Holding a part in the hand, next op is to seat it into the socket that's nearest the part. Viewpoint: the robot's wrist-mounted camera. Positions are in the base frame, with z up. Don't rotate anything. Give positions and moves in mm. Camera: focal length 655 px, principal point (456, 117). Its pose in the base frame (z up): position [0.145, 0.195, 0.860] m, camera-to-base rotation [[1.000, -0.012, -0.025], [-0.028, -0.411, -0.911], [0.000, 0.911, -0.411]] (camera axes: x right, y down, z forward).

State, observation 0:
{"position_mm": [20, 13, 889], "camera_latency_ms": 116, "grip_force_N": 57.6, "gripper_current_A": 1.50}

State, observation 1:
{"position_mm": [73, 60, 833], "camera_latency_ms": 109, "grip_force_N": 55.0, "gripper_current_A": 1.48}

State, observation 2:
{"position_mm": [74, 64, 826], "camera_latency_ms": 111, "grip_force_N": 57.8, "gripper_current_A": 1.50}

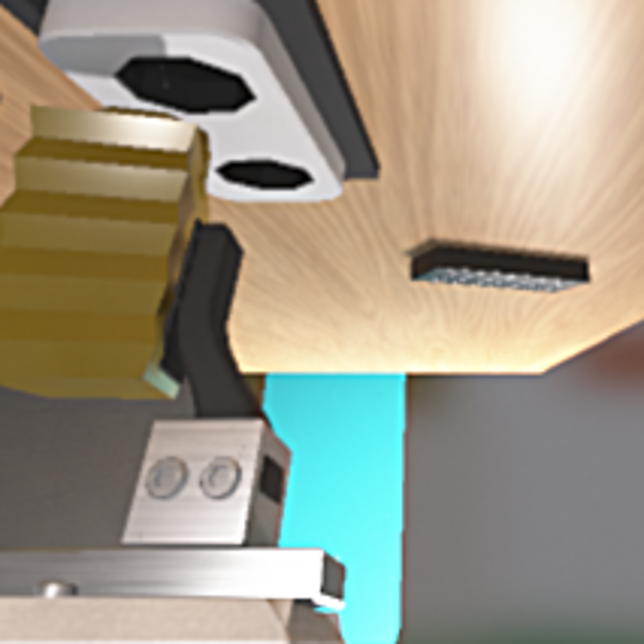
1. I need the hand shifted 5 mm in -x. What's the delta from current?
[-5, 0, 0]
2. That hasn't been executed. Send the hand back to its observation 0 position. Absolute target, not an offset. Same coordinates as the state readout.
[20, 13, 889]
